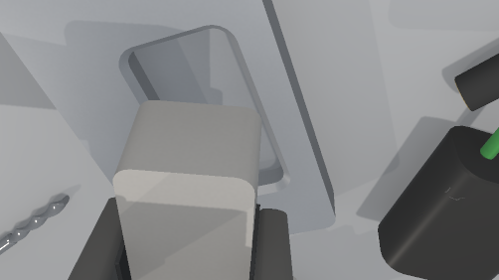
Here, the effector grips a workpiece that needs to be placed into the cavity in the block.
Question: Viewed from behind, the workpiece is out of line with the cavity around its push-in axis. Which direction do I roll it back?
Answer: Counterclockwise

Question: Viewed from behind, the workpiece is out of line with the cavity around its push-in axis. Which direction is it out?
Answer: Clockwise

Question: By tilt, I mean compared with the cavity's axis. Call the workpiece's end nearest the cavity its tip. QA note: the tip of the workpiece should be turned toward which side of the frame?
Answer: Left

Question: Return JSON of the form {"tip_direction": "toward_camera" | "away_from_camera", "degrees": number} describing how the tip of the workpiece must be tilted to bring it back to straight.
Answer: {"tip_direction": "toward_camera", "degrees": 2}

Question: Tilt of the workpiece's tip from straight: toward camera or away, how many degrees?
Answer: Away, 2°
